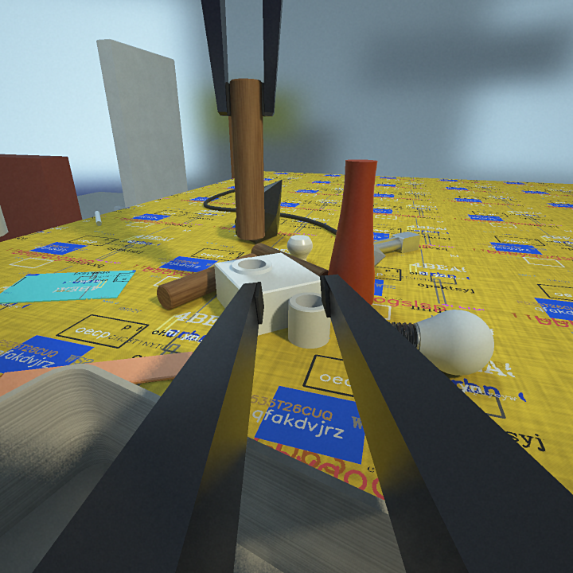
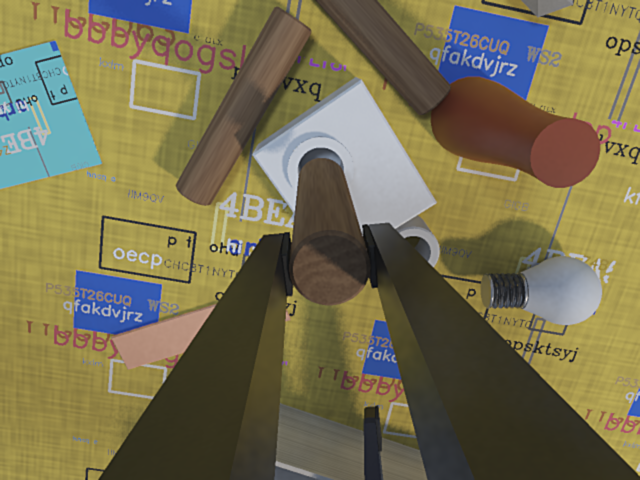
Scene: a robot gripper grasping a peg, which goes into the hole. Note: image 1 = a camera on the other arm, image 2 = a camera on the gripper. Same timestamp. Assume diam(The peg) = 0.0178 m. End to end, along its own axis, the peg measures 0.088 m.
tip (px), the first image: [251, 236]
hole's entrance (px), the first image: [252, 263]
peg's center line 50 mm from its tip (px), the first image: [248, 154]
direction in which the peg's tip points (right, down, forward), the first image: [-0.01, 0.92, 0.40]
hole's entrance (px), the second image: [320, 170]
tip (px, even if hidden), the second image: [321, 181]
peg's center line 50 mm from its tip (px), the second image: [325, 219]
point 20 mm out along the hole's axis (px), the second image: [321, 181]
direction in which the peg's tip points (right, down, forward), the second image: [-0.02, -0.32, 0.95]
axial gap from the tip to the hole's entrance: 18.6 mm
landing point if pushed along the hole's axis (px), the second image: [320, 170]
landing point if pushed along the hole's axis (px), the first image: [252, 264]
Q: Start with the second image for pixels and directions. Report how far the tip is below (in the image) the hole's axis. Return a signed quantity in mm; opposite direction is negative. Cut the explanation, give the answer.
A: 0.1
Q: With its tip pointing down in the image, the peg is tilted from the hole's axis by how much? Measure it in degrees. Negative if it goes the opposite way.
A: 0
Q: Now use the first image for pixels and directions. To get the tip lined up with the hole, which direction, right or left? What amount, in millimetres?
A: 0.0 mm
